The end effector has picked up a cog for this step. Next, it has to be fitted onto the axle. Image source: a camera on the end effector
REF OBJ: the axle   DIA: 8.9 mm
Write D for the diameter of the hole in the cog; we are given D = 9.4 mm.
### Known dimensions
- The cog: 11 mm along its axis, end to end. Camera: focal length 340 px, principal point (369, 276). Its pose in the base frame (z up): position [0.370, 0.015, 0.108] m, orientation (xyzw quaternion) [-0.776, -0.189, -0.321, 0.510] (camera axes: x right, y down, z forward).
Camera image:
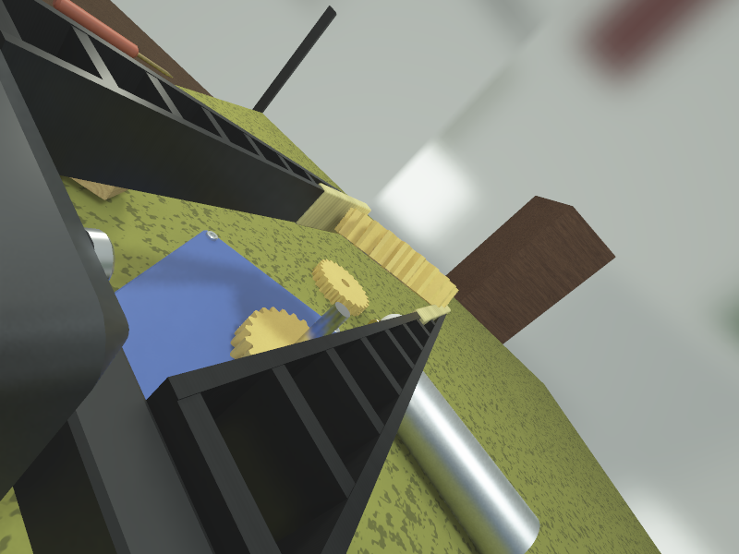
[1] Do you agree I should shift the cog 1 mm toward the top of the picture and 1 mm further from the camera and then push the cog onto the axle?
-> No. Tilt the cog's back end 8° toward the bottom of the picture and 14° nearer to the camera, pivoting on its leading end. Then make that move, and push it straight on.
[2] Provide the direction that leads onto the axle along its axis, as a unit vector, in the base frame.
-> [0.00, 0.00, -1.00]
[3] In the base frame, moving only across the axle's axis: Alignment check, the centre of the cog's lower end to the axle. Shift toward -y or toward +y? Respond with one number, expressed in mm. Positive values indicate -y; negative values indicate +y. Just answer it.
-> -1
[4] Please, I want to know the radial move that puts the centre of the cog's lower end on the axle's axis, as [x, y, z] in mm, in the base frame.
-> [-0.8, 1.3, 0.0]
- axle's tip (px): (342, 309)
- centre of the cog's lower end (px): (387, 270)
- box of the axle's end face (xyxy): [335, 301, 350, 317]
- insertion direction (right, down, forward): [-0.69, 0.67, 0.27]
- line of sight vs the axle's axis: 67°
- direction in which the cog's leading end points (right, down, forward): [-0.61, 0.79, 0.04]
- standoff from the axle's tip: 27 mm
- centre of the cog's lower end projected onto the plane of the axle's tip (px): (344, 312)
